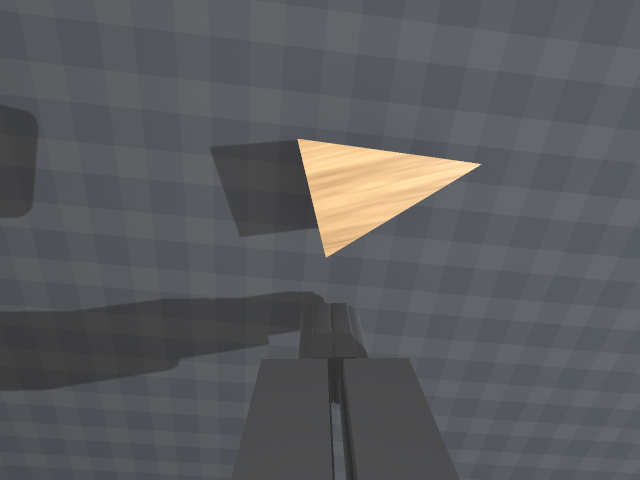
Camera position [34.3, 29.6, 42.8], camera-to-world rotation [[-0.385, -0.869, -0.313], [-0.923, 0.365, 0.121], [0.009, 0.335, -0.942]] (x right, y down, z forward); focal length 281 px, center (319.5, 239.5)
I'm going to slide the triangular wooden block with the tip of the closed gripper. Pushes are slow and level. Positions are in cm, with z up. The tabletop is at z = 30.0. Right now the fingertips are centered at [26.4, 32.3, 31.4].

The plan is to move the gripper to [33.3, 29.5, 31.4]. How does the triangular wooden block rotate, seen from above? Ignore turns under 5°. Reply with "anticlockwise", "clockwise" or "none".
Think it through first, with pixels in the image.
The push goes from [329, 323] to [330, 163].
In the image, it goes mostly up.
The center of mass is at [359, 182].
The push's line passes left of the center of mass.
Pushing up, left of the center of mass, turns it clockwise.
Answer: clockwise

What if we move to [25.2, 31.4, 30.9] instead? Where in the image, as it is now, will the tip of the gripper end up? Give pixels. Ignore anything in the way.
[354, 330]
